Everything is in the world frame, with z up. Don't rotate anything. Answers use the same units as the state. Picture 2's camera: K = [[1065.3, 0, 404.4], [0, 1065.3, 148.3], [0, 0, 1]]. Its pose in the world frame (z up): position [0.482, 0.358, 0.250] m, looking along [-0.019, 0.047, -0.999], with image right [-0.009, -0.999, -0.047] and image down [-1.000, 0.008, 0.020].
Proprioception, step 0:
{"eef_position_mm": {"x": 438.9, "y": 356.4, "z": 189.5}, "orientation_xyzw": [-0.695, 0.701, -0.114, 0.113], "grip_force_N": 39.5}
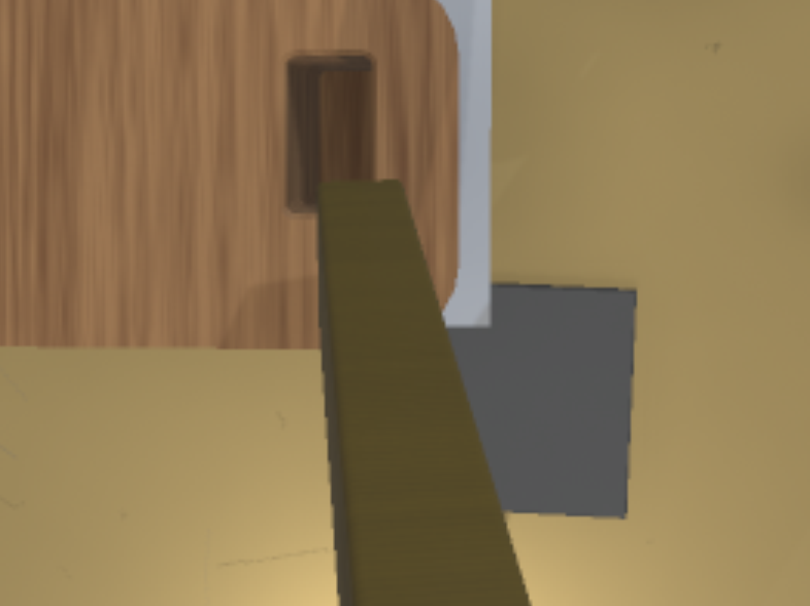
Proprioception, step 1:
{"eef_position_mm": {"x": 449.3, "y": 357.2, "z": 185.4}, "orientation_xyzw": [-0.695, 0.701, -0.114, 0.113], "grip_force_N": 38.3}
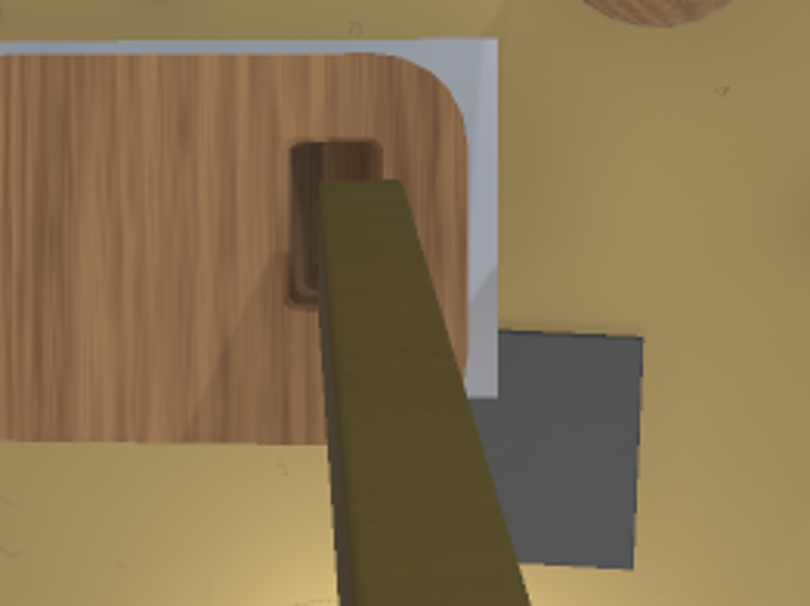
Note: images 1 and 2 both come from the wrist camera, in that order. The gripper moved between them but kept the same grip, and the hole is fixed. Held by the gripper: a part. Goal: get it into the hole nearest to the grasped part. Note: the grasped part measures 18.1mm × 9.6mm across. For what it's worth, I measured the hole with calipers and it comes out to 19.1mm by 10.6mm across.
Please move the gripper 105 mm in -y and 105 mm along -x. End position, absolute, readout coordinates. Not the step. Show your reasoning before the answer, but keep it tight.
Now at {"x": 449.3, "y": 357.2, "z": 185.4}
Move by {"x": -105.0, "y": -105.0, "z": 0.0}
x: 449.3 - 105.0 = 344.3
y: 357.2 - 105.0 = 252.2
z: 185.4 + 0.0 = 185.4
Answer: {"x": 344.3, "y": 252.2, "z": 185.4}
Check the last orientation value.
[-0.695, 0.701, -0.114, 0.113]
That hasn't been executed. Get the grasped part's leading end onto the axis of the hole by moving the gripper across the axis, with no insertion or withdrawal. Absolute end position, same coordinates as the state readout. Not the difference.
{"x": 452.5, "y": 360.8, "z": 185.4}
